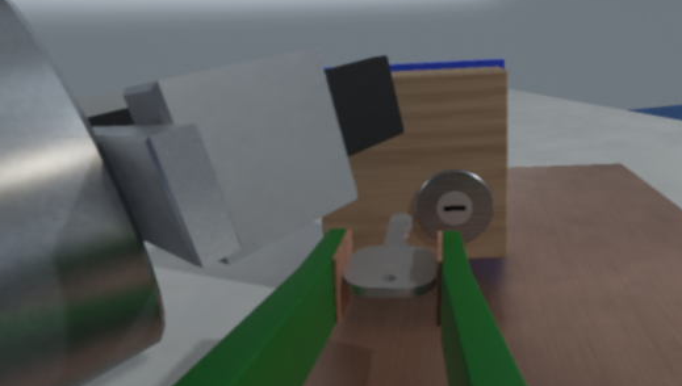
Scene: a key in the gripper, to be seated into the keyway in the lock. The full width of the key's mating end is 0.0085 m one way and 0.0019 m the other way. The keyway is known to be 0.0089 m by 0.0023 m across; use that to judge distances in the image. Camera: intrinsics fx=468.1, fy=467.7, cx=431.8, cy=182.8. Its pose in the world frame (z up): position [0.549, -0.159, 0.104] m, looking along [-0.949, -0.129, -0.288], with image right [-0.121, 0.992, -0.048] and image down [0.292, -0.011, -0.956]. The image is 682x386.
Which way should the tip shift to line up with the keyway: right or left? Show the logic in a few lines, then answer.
Tip at (403, 215), keyway at (454, 208)
Gap along the axis ≈ 11.0 mm
Pushed straight in, it lands at (405, 206)
Its miss has a component of 49.5 px left
Scale that way ≈ 2.48 px/mm
Offset = 49.5 / 2.48 = 20.0 mm
Answer: right
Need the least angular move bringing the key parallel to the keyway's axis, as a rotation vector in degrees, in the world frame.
[0, -1, 0]
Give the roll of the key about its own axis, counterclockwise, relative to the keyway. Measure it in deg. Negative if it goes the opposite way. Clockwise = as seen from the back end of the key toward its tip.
-4
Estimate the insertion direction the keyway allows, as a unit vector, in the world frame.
[-0.99, -0.10, 0.00]
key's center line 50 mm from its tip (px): (389, 280)
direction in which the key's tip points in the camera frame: [0.02, -0.30, 0.95]
